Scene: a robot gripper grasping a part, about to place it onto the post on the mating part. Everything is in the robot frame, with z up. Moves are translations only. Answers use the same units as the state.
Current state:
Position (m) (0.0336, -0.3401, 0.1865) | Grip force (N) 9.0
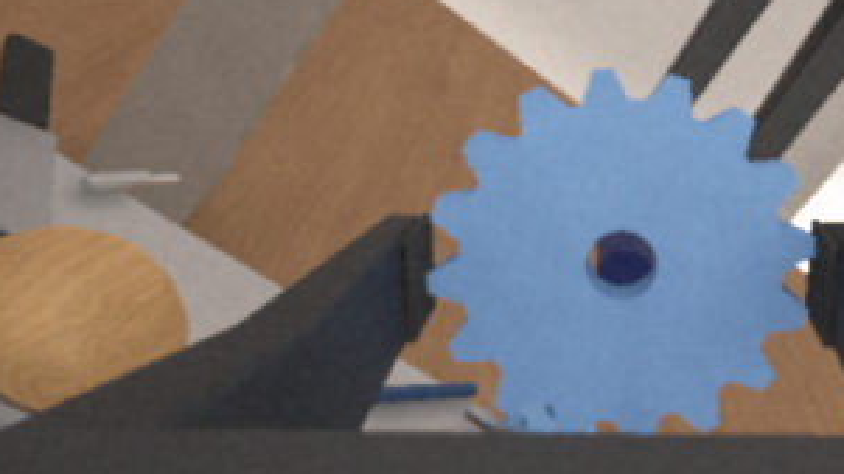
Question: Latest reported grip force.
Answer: 9.0 N
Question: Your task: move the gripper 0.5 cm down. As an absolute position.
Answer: (0.0336, -0.3401, 0.1815)
